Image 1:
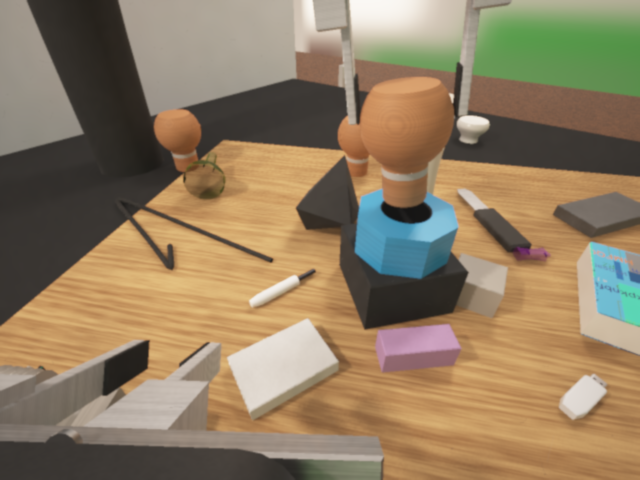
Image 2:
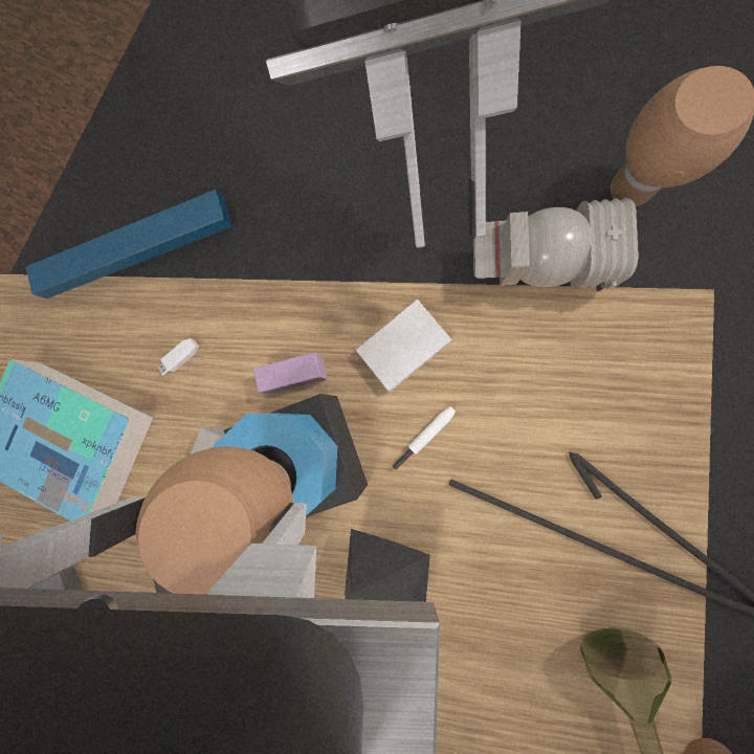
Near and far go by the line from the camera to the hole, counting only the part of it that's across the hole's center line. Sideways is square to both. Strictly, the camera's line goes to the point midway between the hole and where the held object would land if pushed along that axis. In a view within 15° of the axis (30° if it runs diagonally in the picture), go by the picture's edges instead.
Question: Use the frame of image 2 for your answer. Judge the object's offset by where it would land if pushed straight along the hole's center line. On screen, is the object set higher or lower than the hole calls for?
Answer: lower
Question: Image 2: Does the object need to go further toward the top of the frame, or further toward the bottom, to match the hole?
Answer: Further toward the top
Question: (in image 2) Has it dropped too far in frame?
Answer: Yes
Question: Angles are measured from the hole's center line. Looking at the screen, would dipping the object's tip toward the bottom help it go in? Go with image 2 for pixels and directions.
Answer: Yes
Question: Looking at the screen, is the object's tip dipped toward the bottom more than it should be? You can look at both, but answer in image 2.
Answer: No
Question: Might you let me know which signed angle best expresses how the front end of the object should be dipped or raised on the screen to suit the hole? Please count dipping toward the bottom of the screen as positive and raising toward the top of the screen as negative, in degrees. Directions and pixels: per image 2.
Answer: +4°
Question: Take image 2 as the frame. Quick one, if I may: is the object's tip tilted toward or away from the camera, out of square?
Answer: Away
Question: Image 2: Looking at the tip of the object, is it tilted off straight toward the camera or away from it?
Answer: Away
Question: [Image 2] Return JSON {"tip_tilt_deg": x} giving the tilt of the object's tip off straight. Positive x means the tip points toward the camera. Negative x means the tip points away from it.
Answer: {"tip_tilt_deg": -7}
